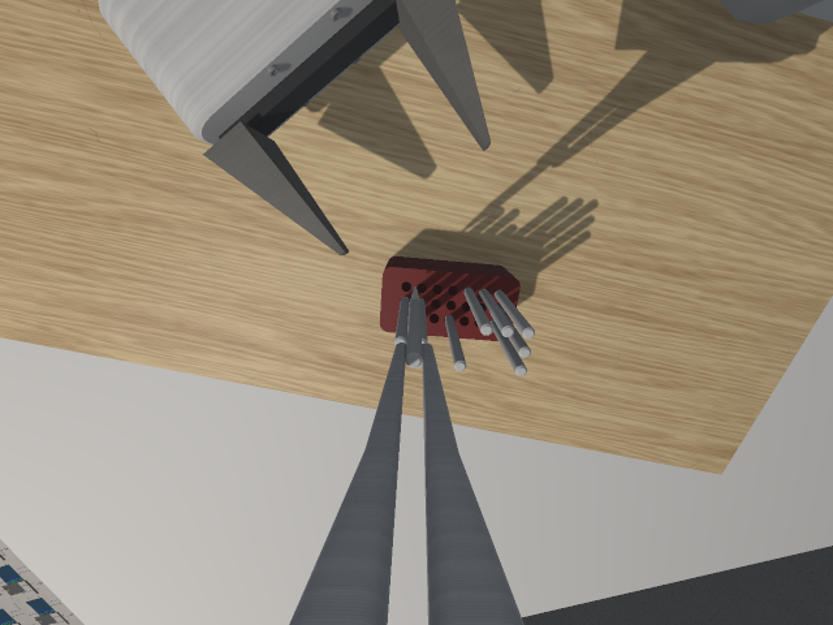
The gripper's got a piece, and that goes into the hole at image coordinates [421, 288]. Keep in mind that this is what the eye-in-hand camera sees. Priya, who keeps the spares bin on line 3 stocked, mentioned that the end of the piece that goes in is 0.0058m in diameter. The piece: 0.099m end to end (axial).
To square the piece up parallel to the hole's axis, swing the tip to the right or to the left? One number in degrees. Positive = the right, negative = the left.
+0.1
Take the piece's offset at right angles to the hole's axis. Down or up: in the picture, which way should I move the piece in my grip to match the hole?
down
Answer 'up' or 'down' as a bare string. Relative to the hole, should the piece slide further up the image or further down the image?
down
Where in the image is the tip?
(415, 287)
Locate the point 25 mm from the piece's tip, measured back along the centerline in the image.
(415, 299)
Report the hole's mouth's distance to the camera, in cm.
23.3 cm
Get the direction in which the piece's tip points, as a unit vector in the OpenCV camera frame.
[0.00, -0.33, 0.95]
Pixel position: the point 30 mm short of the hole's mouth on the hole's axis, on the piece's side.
(422, 301)
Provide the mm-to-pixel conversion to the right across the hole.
1.6
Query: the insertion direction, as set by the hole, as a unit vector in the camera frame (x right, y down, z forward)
[0.00, -0.32, 0.95]
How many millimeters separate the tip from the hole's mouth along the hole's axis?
Can't tell exactly at this size: about 0 to 22 mm. A closer look would settle it.
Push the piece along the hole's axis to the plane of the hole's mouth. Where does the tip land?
(415, 282)
